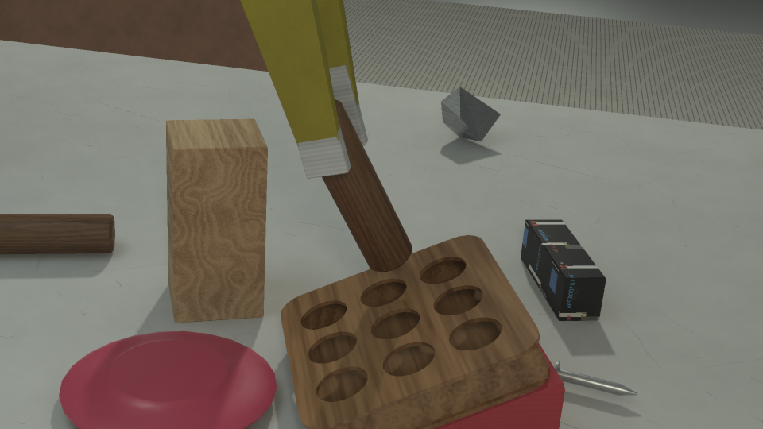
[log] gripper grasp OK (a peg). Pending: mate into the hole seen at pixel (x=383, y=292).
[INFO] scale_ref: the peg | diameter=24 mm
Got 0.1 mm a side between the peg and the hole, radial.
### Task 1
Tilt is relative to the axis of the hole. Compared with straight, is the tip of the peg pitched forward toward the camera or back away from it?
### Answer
The tip is pitched back away from the camera.

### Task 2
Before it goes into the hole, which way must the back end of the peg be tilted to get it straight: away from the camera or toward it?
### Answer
The back end must be tilted 5° away from the camera.

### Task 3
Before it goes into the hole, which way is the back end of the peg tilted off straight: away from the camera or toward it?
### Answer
The back end is tilted 5° toward the camera.

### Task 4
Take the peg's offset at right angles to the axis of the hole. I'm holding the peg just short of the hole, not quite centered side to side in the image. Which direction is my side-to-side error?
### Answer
Rightward.

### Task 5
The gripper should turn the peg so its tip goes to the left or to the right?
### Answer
So the tip goes to the left.

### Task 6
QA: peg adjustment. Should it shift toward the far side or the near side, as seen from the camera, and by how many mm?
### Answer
Near side, 7.1 mm
